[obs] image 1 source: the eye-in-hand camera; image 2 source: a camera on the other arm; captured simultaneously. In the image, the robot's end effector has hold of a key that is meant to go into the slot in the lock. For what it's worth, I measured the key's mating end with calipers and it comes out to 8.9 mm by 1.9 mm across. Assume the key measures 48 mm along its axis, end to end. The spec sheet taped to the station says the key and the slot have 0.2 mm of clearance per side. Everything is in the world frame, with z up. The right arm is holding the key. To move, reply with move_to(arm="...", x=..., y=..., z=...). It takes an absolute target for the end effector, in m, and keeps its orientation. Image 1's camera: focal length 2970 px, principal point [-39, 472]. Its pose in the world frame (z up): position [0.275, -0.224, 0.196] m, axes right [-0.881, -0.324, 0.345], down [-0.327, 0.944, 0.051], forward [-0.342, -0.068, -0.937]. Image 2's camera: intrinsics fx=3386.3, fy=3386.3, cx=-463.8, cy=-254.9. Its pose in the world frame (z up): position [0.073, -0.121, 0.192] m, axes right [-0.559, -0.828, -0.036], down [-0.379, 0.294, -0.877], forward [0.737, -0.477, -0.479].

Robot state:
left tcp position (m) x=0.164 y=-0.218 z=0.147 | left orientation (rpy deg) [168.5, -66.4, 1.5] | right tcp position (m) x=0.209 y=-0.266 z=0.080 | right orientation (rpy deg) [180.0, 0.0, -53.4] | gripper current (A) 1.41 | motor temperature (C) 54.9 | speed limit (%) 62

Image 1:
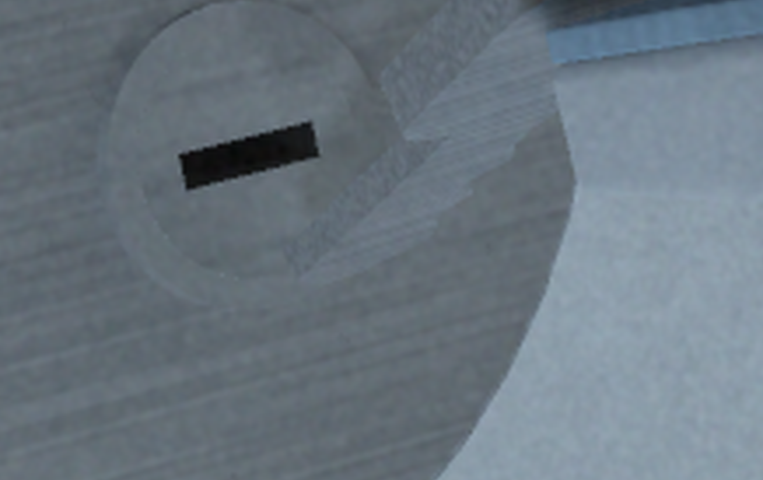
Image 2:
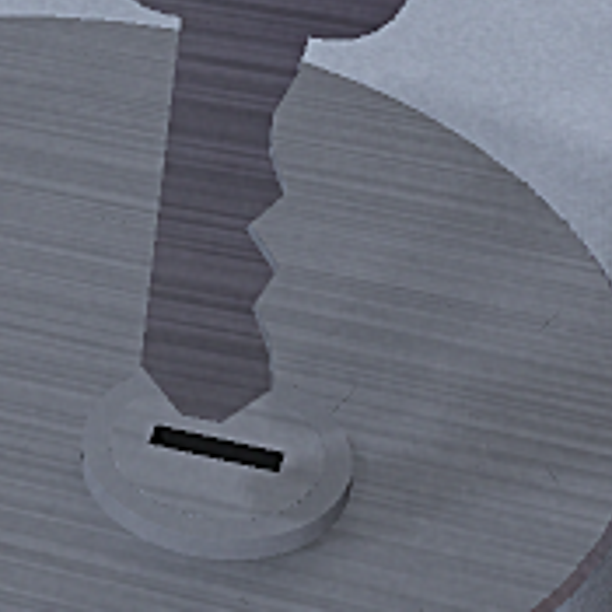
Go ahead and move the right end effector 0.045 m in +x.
move_to(arm="right", x=0.254, y=-0.266, z=0.080)
